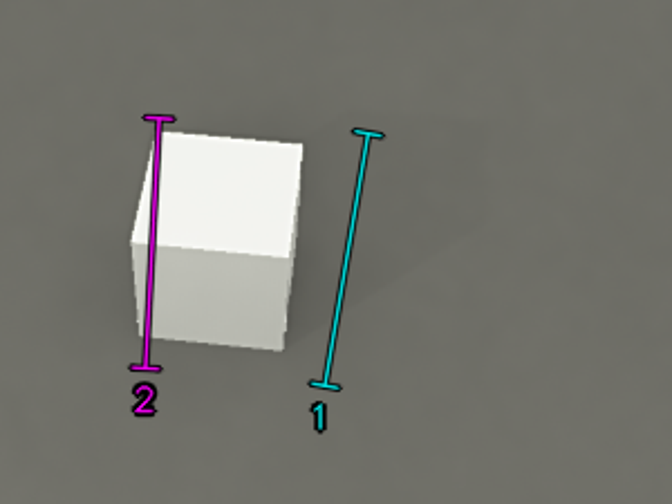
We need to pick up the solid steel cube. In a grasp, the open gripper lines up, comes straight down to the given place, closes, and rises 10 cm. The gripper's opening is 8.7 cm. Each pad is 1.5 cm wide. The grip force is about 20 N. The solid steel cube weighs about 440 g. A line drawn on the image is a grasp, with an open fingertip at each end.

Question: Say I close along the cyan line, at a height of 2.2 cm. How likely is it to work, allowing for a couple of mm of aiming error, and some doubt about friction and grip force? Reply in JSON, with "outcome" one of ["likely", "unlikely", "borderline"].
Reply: {"outcome": "unlikely"}
